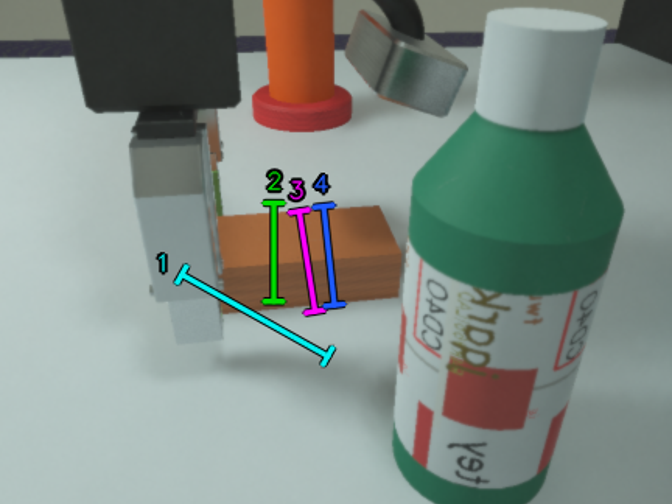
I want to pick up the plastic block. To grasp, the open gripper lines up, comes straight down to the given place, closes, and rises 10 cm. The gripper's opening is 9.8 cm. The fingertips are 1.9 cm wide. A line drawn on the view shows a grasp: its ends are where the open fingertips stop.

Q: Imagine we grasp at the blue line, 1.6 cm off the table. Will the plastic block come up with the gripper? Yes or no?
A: Yes
